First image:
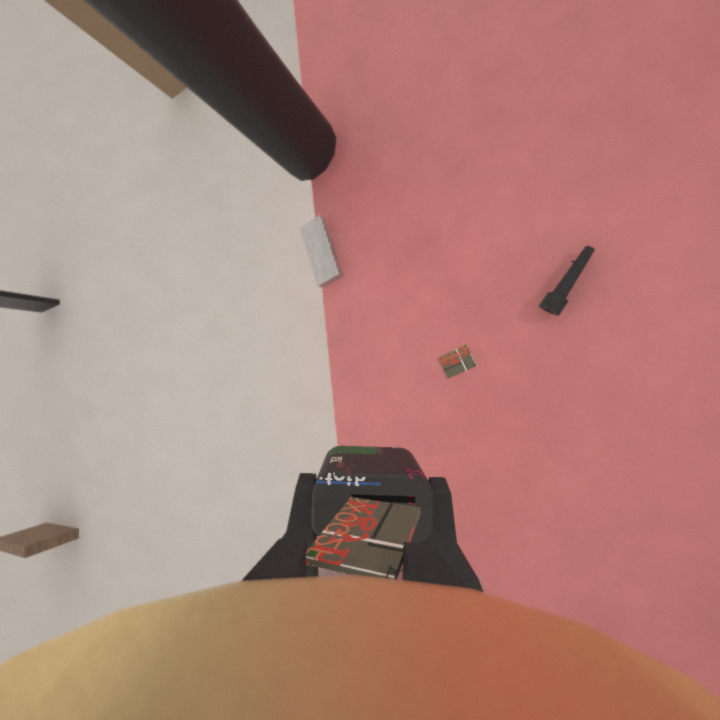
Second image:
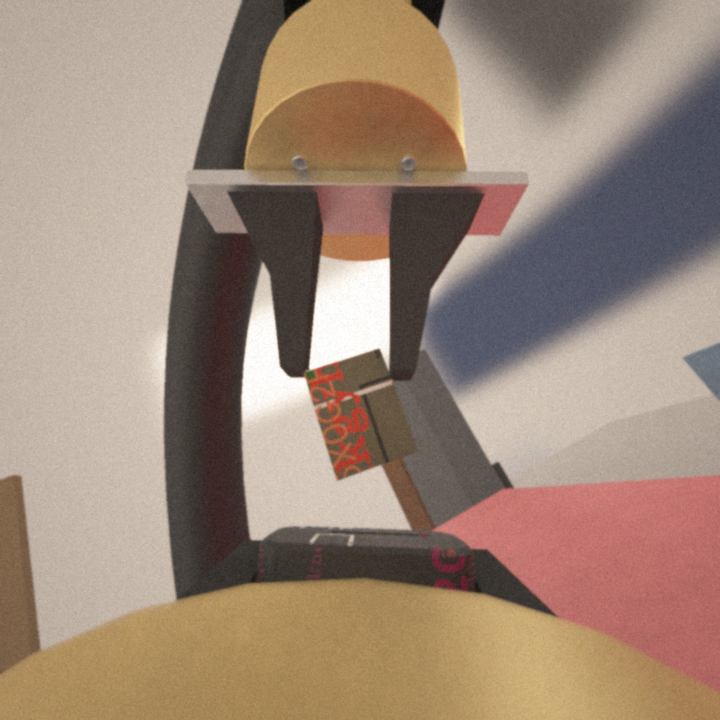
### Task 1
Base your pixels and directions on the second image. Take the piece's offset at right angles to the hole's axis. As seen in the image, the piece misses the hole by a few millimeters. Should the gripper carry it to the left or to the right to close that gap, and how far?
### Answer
To the right, 1 mm
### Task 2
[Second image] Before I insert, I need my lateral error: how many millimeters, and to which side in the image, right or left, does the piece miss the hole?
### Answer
1 mm, left
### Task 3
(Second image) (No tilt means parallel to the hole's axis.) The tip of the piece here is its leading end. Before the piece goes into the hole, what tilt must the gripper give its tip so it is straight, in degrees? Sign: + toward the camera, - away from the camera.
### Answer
+8°
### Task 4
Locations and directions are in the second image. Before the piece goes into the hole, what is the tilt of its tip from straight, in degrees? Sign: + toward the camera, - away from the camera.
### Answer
-8°
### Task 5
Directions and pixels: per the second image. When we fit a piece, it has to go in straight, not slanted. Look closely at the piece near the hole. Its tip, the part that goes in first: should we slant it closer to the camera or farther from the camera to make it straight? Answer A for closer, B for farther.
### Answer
A
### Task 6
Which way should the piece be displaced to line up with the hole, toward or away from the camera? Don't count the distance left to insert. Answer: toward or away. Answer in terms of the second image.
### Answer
toward
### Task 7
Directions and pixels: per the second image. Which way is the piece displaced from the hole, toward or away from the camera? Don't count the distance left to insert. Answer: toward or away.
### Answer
away
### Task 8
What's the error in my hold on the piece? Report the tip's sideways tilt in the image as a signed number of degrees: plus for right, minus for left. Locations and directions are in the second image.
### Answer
20°
